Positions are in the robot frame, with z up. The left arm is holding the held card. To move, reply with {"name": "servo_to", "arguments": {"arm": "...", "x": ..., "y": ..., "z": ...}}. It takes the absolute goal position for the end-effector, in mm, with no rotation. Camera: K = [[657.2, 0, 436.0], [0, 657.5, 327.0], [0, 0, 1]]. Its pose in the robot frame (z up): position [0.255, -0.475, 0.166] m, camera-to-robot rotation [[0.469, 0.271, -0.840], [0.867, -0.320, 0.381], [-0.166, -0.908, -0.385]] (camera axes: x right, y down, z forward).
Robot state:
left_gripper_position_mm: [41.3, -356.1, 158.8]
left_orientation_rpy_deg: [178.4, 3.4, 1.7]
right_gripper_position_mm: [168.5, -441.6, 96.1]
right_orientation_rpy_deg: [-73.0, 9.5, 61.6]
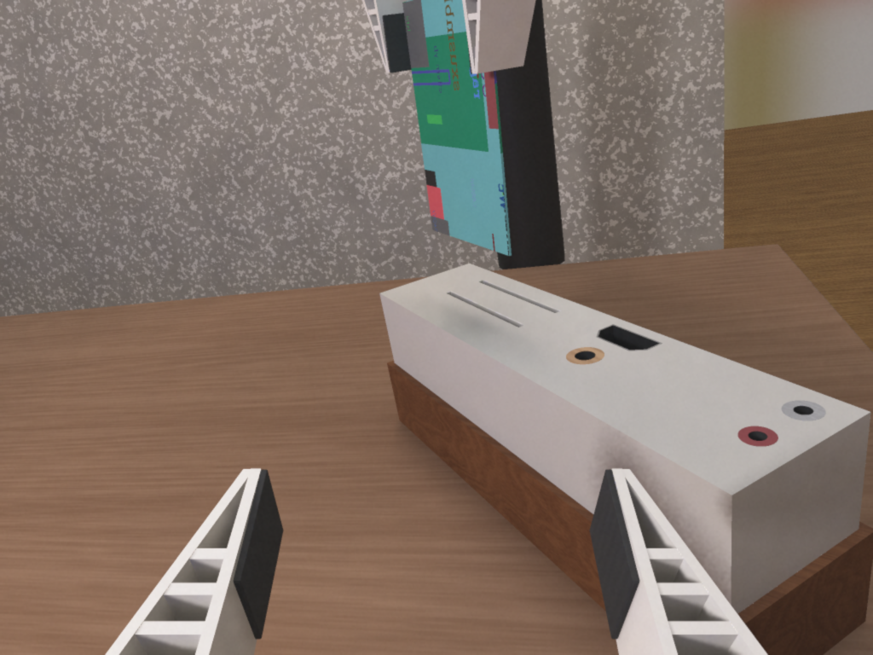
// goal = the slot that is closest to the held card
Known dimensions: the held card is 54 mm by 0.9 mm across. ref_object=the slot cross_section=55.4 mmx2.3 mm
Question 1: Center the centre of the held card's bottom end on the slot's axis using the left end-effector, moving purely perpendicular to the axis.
{"name": "servo_to", "arguments": {"arm": "left", "x": 40.4, "y": -354.3, "z": 158.8}}
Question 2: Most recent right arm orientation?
[-73.0, 9.5, 61.6]
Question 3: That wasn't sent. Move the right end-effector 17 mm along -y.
{"name": "servo_to", "arguments": {"arm": "right", "x": 168.5, "y": -458.6, "z": 96.1}}
